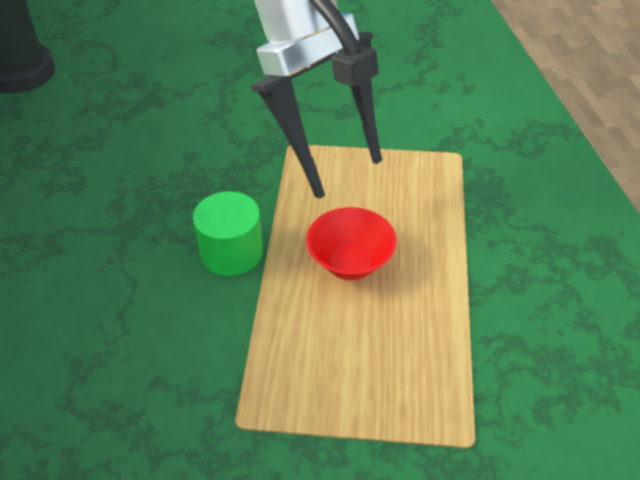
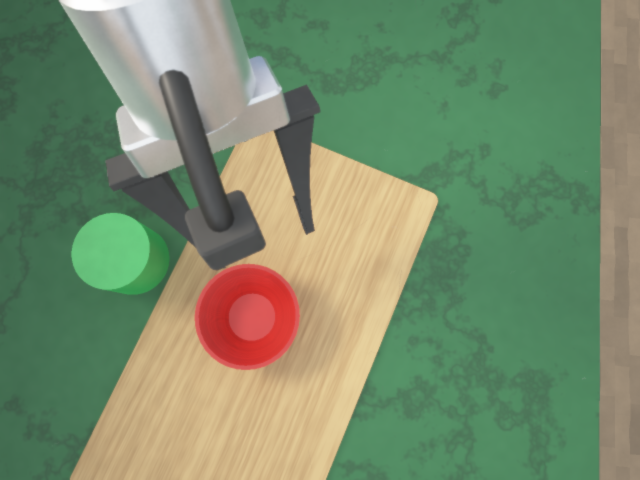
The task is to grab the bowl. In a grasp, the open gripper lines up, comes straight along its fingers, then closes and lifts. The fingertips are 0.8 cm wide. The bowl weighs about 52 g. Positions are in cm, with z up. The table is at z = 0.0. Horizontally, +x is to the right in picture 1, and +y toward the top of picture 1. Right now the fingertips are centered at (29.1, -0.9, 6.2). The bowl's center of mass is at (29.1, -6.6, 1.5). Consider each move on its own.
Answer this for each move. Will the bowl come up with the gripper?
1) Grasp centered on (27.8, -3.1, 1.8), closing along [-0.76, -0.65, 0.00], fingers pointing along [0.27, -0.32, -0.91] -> No
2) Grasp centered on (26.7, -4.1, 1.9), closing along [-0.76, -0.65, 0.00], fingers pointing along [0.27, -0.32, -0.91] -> No
